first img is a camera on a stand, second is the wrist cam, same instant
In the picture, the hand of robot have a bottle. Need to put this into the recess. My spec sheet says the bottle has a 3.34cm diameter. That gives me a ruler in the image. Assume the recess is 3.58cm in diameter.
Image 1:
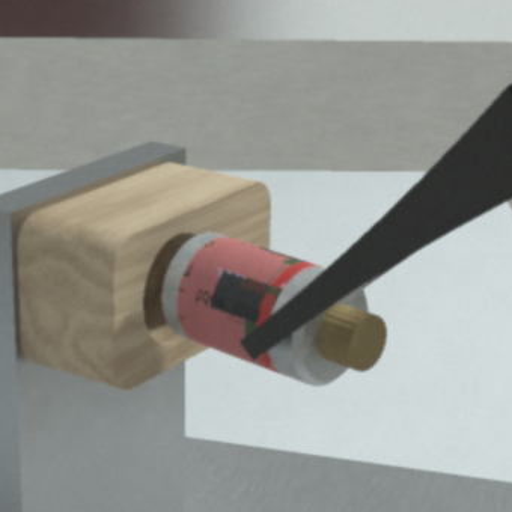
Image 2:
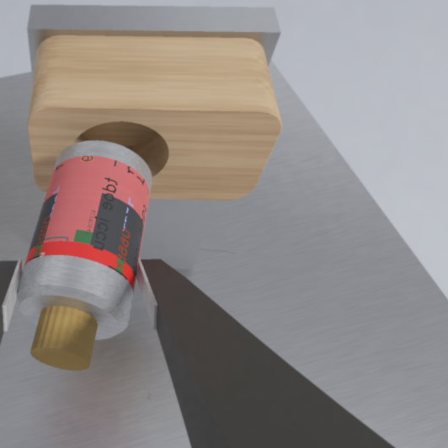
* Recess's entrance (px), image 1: (177, 288)
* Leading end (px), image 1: (196, 284)
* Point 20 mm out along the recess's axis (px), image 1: (230, 302)
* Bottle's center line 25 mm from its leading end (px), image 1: (256, 304)
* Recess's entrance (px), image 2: (119, 156)
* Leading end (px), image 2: (104, 169)
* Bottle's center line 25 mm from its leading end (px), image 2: (90, 230)
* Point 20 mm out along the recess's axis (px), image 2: (119, 200)
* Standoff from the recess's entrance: 11.1 mm
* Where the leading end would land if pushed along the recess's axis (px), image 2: (104, 145)
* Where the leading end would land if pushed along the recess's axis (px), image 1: (167, 276)

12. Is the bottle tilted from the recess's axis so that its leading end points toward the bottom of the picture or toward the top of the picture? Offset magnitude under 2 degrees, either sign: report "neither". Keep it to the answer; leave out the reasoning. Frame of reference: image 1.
Up

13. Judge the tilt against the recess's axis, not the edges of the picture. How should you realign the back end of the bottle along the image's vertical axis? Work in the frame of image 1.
Tilt it up

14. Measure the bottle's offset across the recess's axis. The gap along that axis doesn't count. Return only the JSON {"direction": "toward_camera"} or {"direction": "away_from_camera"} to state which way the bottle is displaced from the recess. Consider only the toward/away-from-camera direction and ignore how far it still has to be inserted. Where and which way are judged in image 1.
{"direction": "toward_camera"}

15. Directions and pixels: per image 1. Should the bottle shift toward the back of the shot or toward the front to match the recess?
Toward the back

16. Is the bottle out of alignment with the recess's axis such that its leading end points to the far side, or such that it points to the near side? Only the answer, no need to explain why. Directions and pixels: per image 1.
Far side

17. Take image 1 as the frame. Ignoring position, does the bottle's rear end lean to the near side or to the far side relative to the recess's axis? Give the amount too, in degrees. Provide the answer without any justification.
Near side, 9 degrees
